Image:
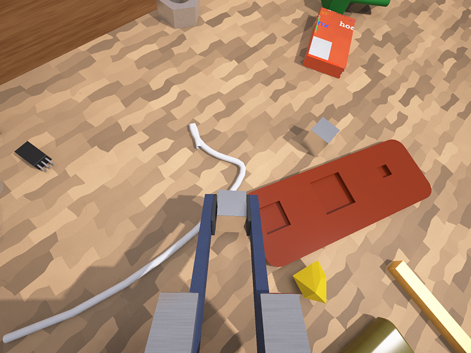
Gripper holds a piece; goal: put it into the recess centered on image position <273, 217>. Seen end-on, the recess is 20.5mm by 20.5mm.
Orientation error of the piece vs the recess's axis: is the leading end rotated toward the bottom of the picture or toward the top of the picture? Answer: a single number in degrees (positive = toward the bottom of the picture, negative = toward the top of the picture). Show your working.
Leading end at [228, 219]
20 mm back along its center line: [231, 206]
If it were straight, that would be at [232, 213]
The difference has a component of 7.4 px toward the top of the picture
At about 1.54 px/mm, that's 7.4 / 1.54 = 4.8 mm
Its back end leans asin(4.8 / 20) = 14° that way, so its leading end points toward the bottom of the picture
Answer: 14
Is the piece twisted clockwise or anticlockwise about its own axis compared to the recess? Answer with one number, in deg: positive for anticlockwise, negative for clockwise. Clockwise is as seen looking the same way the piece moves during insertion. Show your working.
Across its leading end, its midline runs from [216, 219] to [241, 220]
Matched to the recess, that would run from [216, 224] to [240, 215]
So it's rolled about 25° clockwise
Answer: -25
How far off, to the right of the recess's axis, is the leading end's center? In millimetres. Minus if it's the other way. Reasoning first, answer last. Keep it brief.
Leading end at [228, 219], recess at [273, 217]
Gap along the axis ≈ 11.2 mm
Pushed straight in, it lands at [227, 222]
Its miss has a component of 46.3 px to the left
Scale that way ≈ 1.3 px/mm
Offset = 46.3 / 1.3 = 35.6 mm
Answer: -35.6
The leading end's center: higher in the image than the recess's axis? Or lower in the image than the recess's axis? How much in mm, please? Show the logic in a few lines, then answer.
Leading end at [228, 219], recess at [273, 217]
Gap along the axis ≈ 11.2 mm
Pushed straight in, it lands at [227, 222]
Its miss has a component of 6.7 px toward the bottom of the picture
Scale that way ≈ 1.31 px/mm
Offset = 6.7 / 1.31 = 5.1 mm
Answer: Lower, 5.1 mm
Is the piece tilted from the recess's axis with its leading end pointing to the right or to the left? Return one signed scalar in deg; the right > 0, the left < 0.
1
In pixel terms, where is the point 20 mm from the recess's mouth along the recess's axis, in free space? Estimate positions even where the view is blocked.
[281, 211]
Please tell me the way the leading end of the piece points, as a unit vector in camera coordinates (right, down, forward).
[-0.11, 0.56, 0.82]
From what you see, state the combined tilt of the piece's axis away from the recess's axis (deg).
14°
